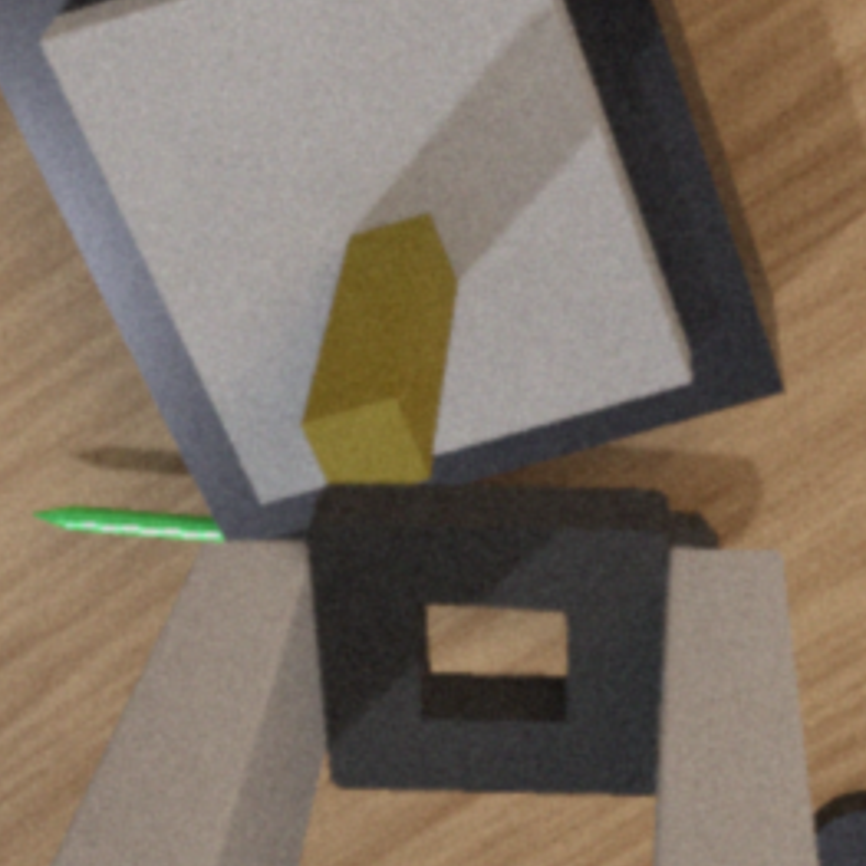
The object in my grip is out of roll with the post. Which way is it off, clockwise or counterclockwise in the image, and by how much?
Clockwise, by 18°.

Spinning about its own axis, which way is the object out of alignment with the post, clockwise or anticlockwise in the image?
It's out clockwise.

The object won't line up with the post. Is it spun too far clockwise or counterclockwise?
It's spun 18° too far clockwise.

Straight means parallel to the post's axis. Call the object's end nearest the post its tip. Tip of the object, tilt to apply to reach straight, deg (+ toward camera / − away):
-4°

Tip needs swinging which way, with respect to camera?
Away from the camera.

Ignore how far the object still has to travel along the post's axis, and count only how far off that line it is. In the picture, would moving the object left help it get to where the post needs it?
Yes

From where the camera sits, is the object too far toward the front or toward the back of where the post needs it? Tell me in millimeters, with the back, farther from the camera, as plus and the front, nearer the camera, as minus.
-2.8 mm

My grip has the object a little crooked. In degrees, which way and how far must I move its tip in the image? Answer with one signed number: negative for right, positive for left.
3°
